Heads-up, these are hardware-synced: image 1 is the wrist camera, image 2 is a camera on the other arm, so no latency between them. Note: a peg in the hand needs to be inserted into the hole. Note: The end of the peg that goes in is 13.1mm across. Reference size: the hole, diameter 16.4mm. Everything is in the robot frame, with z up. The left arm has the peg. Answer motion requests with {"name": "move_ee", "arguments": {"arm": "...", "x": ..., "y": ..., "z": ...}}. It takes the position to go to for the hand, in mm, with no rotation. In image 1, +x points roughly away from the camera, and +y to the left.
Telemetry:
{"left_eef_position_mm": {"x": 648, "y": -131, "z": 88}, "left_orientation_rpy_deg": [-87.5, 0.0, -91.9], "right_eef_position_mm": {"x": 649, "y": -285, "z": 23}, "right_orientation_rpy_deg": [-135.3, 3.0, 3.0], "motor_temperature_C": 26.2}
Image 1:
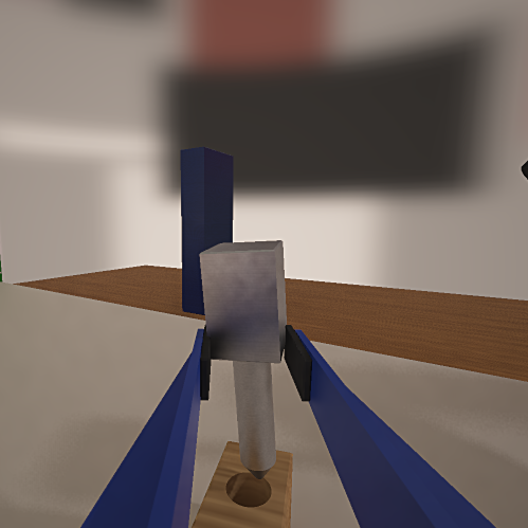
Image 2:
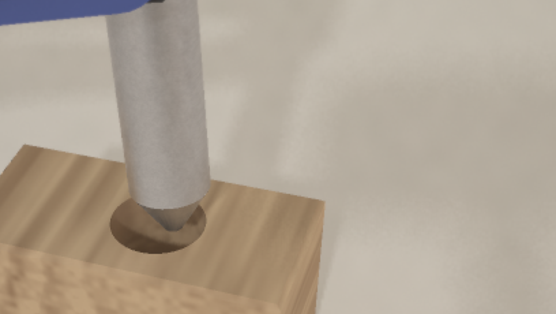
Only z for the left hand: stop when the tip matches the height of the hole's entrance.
{"name": "move_ee", "arguments": {"arm": "left", "x": 648, "y": -131, "z": 85}}

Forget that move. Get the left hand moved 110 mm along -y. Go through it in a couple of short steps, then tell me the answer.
Now at {"x": 648, "y": -131, "z": 88}
Move by {"x": 0, "y": -110, "z": 0}
x: 648 + 0 = 648
y: -131 - 110 = -241
z: 88 + 0 = 88
Answer: {"name": "move_ee", "arguments": {"arm": "left", "x": 648, "y": -241, "z": 88}}
